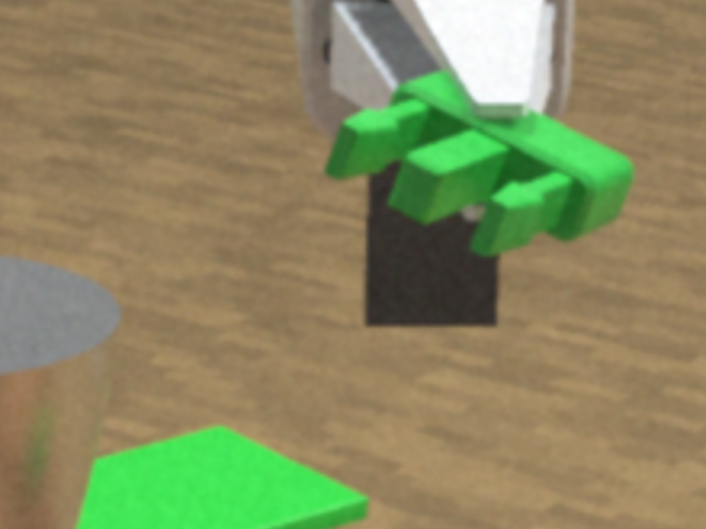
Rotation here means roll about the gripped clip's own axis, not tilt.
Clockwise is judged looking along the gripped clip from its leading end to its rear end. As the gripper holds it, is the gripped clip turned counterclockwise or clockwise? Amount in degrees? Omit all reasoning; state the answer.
16 degrees clockwise
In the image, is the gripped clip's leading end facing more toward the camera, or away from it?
toward
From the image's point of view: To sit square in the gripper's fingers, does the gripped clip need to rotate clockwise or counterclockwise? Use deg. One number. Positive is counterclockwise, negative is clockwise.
16
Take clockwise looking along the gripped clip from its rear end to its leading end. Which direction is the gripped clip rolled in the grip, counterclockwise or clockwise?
counterclockwise
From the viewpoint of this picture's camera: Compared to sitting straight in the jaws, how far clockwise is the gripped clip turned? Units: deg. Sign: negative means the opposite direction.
16
